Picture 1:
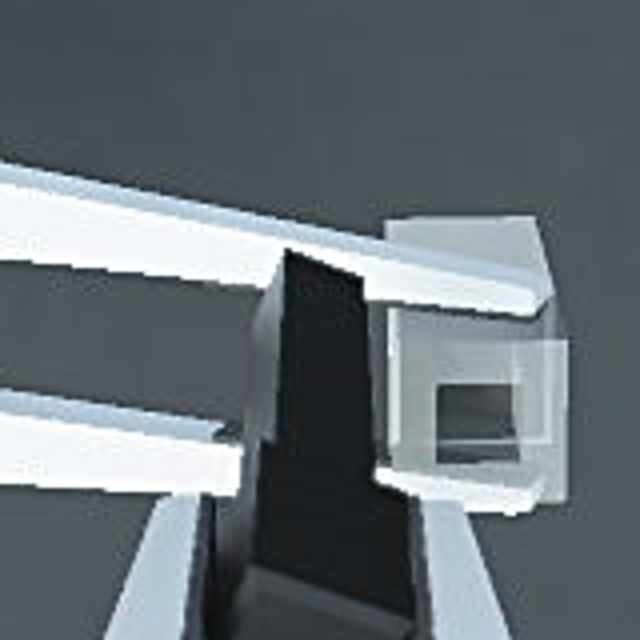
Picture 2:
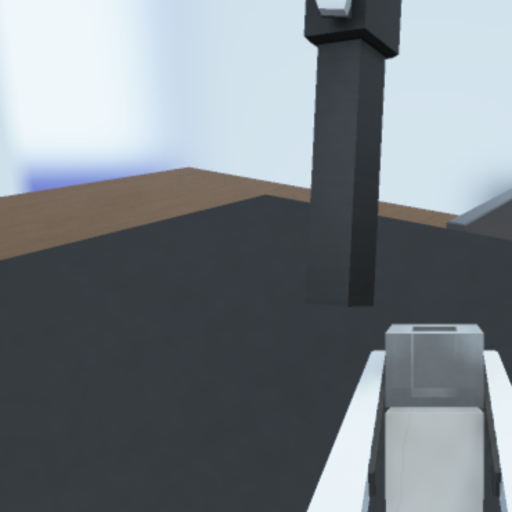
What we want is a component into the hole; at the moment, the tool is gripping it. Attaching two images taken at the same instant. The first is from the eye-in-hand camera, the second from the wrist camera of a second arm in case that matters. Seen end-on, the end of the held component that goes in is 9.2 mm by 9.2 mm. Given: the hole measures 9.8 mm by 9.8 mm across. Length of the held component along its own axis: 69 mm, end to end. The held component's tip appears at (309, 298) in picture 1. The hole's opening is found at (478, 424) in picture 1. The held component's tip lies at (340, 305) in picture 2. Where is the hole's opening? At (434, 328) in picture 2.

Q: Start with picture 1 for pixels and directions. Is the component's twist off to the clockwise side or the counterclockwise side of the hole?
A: clockwise
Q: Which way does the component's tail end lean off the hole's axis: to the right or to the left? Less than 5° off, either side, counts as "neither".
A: neither
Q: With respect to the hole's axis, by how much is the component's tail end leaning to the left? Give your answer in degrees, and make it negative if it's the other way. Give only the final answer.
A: -1
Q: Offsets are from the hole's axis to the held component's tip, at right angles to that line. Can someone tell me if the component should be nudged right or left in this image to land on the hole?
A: It should be nudged right.
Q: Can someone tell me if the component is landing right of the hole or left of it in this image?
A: It's landing left of it.
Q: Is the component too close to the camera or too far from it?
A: Too close
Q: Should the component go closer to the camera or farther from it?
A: Farther
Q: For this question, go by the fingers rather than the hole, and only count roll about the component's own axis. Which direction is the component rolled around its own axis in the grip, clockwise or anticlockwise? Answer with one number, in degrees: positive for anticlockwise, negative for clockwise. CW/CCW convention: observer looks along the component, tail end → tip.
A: -21
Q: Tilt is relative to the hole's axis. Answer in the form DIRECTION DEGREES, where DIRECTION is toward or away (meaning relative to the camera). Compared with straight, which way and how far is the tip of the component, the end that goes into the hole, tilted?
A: toward 3
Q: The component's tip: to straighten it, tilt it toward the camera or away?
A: Away, by 3°.
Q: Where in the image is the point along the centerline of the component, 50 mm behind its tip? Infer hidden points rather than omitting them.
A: (304, 535)
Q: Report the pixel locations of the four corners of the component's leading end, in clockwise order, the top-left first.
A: (285, 246), (365, 276), (332, 349), (253, 320)
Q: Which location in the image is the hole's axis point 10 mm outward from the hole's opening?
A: (483, 461)
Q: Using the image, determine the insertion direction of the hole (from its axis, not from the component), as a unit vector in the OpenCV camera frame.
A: [0.02, -0.37, 0.93]
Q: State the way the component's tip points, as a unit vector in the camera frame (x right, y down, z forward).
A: [-0.01, -0.42, 0.91]
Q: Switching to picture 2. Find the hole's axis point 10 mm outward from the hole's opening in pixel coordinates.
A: (434, 283)
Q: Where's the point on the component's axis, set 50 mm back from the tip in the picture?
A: (353, 39)
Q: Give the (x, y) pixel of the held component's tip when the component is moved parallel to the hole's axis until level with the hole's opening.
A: (340, 338)
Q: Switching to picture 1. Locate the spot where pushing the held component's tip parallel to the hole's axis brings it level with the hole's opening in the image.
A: (311, 279)
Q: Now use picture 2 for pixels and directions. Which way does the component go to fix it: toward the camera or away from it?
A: Away from the camera, 17 mm.
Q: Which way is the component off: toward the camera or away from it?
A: Toward the camera, 17 mm.
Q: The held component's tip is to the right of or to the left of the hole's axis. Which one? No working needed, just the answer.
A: left
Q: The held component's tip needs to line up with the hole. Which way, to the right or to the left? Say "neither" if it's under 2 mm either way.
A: right
